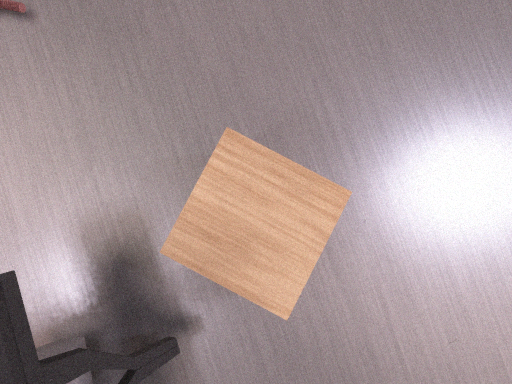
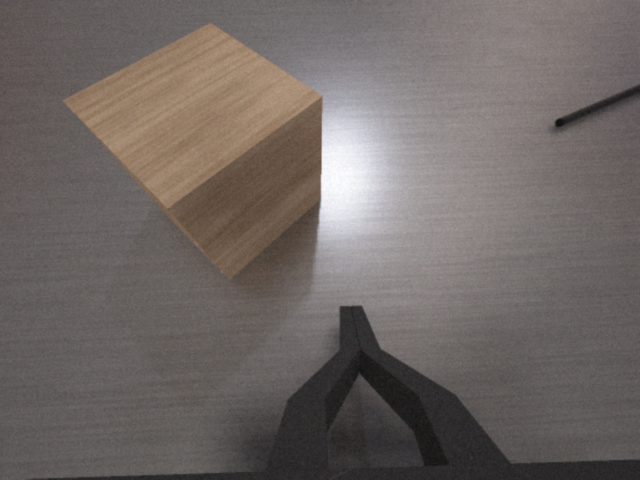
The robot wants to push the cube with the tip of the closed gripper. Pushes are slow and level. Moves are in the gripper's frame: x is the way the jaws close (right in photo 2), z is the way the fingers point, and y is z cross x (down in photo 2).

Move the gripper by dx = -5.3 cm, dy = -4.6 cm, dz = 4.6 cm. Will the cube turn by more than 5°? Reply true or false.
false
